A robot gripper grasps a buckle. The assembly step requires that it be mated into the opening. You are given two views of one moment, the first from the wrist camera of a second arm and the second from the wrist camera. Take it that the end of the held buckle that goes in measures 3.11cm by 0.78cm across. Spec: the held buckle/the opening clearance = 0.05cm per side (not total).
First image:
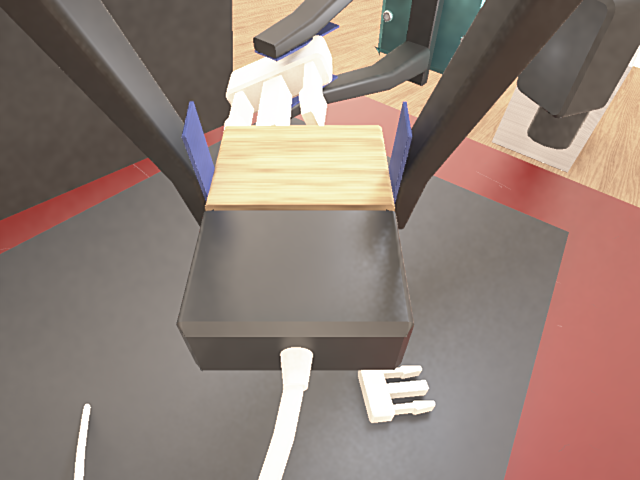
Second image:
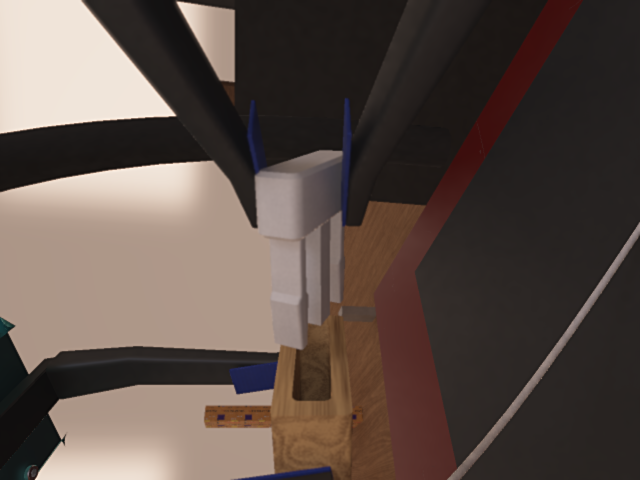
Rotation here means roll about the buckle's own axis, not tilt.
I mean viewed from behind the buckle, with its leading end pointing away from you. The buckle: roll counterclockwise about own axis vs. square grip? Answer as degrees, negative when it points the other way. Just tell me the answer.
-23
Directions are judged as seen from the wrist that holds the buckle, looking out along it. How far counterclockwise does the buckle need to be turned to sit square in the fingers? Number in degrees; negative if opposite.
+23
